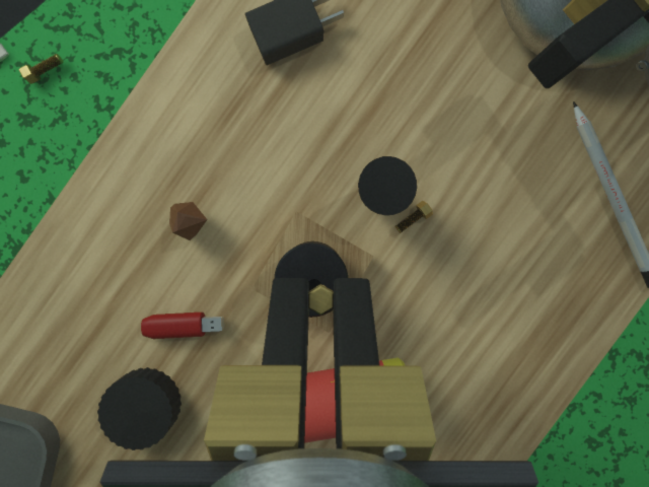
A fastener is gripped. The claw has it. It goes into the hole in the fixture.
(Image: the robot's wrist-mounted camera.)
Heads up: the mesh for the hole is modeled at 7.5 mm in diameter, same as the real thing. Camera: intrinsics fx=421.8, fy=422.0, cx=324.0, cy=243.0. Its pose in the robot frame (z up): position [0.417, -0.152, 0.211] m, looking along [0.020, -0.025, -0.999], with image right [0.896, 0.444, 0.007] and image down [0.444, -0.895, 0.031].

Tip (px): (321, 291)
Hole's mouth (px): (314, 286)
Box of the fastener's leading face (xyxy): [314, 284, 327, 298]
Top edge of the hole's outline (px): (314, 279)
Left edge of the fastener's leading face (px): (314, 291)
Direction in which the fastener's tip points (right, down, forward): [-0.01, -0.03, 1.00]
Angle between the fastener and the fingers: 38°
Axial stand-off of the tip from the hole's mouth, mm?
Hard to tell from nearly end-on: about 15 to 37 mm. A look from the side would help.
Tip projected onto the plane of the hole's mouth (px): (321, 282)
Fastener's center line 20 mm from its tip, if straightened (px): (321, 299)
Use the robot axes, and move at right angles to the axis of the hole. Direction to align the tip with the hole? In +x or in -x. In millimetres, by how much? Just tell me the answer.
-x, 2.2 mm
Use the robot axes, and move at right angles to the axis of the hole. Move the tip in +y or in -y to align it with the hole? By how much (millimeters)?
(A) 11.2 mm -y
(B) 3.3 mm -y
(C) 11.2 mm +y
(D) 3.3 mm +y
B
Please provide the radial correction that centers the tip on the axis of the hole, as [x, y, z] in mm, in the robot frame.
[-2.2, -3.3, 0.0]
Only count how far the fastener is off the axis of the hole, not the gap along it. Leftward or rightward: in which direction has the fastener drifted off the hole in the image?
Rightward
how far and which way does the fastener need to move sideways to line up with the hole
3.4 mm left
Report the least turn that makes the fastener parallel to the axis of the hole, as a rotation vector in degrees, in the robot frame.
[0, 0, 0]
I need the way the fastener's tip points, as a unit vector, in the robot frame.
[0.00, 0.00, -1.00]
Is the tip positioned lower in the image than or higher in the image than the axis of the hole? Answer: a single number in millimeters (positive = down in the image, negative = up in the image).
-2.0
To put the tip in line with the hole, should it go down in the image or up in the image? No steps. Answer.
Down
